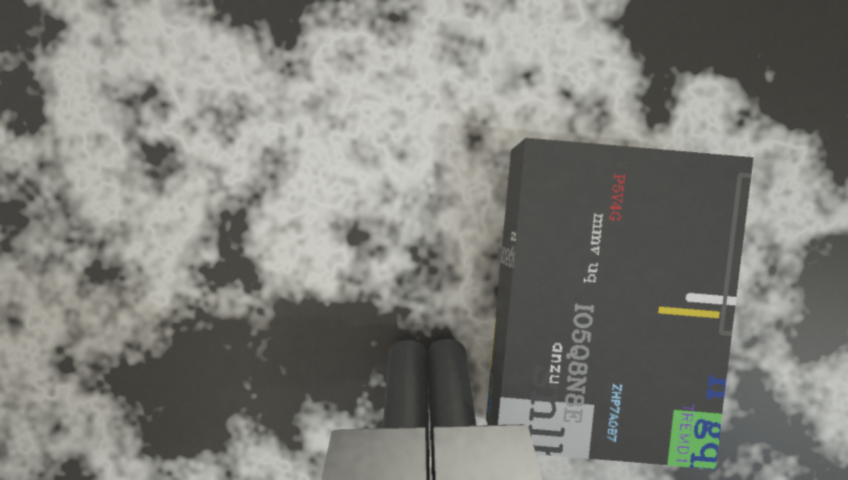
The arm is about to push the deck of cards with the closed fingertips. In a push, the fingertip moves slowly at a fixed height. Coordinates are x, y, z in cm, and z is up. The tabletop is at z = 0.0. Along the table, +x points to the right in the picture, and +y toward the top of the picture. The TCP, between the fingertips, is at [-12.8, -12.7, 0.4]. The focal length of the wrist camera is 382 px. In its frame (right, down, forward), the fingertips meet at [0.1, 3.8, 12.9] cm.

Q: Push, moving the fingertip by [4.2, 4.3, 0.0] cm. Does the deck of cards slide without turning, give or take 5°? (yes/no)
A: no
